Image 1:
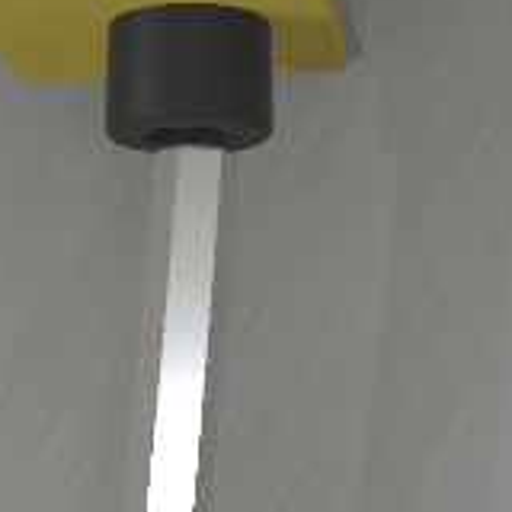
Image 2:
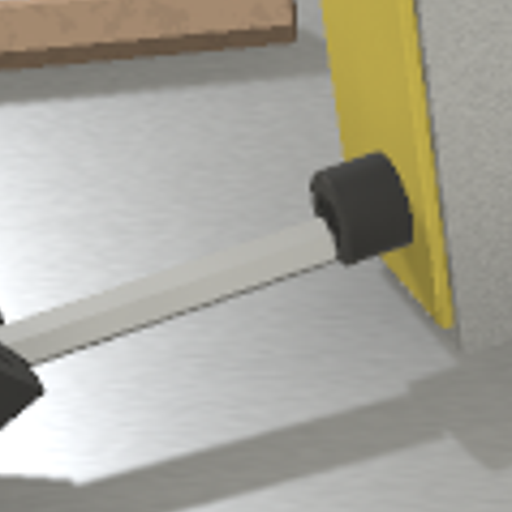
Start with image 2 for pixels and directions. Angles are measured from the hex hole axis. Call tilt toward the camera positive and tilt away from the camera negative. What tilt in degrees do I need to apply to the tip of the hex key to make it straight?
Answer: -5°
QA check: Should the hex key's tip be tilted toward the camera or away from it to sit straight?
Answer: The tip should be tilted 5° away from the camera.
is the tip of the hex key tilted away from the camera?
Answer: no
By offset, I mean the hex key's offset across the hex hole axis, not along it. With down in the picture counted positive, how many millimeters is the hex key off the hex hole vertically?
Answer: 2.5 mm
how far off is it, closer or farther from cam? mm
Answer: farther, 1.4 mm
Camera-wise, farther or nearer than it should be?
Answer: Farther
